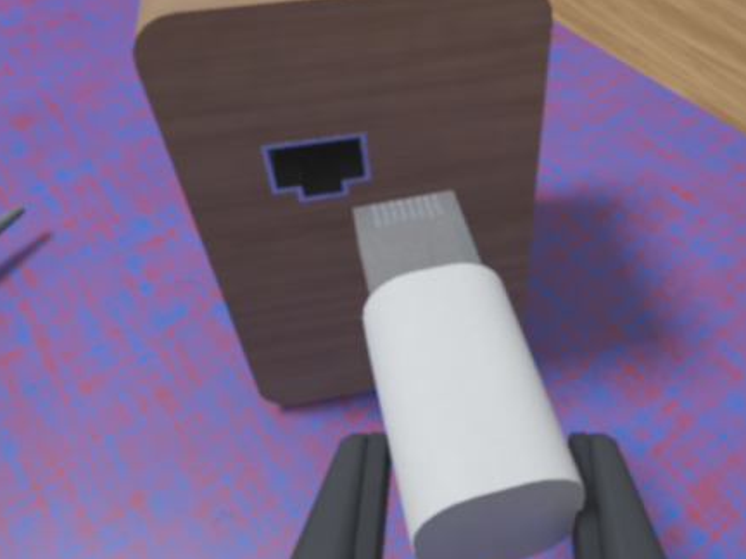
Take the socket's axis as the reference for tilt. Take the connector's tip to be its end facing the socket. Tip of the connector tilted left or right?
Left
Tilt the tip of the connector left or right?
Right
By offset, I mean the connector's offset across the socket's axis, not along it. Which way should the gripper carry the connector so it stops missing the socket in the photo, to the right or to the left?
It should carry it to the left.
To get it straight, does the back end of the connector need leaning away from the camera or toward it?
Away from the camera
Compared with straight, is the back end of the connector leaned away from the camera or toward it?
Toward the camera
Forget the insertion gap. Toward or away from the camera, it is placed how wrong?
Too much toward the camera
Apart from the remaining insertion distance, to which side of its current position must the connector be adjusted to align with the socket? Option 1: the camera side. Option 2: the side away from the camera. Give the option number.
2
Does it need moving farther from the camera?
Yes.
